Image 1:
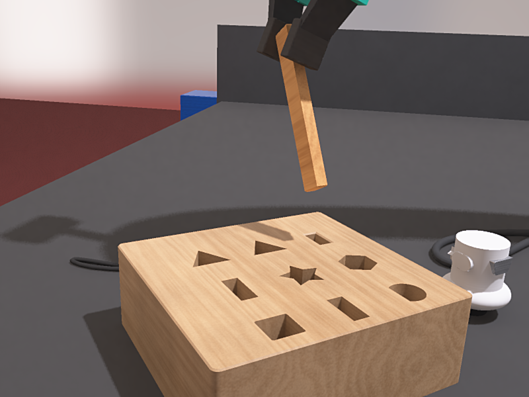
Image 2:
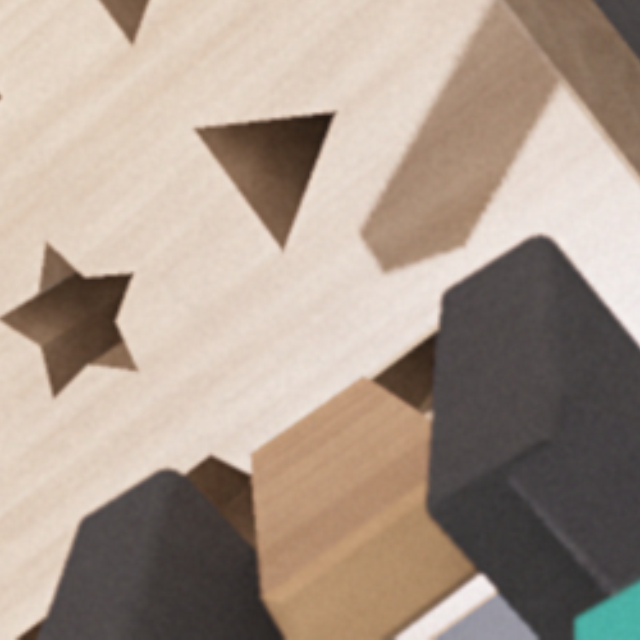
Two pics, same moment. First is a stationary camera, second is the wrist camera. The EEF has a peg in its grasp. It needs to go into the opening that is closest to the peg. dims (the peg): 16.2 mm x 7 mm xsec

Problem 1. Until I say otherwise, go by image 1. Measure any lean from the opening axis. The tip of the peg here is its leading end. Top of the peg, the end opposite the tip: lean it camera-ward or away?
Camera-ward
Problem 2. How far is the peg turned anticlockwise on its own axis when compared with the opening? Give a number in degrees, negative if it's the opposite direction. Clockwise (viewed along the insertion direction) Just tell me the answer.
-5
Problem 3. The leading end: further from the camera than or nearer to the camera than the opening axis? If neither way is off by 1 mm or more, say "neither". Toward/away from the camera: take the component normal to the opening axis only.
Nearer
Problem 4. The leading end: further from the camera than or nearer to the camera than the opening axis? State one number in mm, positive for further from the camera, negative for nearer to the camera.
-4.2
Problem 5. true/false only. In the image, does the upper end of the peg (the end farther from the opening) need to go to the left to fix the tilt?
false
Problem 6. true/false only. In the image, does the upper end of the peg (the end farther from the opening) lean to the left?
true
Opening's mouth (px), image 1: x=318, y=238
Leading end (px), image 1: x=316, y=189
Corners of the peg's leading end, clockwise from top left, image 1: x=306, y=191, x=317, y=187, x=325, y=186, x=314, y=190
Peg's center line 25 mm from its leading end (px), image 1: x=308, y=148
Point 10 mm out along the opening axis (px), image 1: x=319, y=223
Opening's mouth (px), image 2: x=426, y=376
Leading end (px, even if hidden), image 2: x=321, y=438
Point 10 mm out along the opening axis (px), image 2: x=407, y=400
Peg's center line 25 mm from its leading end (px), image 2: x=333, y=457
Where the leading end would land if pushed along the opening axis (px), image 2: x=396, y=354
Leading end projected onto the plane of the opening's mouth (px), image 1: x=312, y=240
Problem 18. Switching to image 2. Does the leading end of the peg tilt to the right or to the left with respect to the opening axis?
Left
